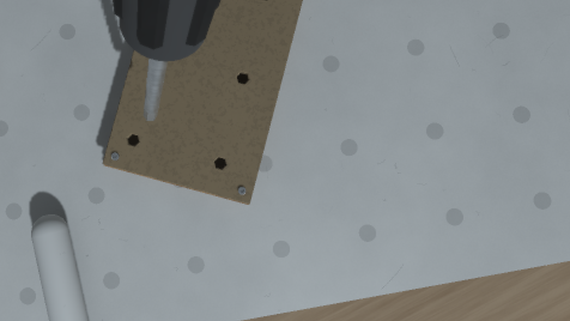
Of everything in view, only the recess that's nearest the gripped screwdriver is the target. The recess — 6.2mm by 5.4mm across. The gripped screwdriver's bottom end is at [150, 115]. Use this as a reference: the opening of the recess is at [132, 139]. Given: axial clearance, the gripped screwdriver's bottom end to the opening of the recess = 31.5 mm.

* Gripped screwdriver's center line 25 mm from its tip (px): [153, 91]
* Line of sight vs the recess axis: 9.4 degrees
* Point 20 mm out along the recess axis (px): [126, 136]
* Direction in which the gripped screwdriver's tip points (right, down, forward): [-0.12, 0.28, 0.95]
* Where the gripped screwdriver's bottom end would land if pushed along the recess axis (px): [157, 123]
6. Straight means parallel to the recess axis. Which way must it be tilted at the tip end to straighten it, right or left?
right
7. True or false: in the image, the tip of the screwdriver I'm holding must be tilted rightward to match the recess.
True
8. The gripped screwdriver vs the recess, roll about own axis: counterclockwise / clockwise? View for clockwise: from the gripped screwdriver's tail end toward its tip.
Counterclockwise
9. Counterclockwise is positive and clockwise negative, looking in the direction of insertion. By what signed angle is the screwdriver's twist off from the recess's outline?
+16.4°
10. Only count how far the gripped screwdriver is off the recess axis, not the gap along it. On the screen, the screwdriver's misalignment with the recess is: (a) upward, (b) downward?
(a) upward
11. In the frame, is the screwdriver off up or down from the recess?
up
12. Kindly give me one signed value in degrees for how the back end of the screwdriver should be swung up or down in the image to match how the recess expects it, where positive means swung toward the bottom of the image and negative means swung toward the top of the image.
+13.2°
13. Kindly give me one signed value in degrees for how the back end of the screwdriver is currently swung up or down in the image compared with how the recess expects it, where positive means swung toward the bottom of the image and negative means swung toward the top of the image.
-13.2°
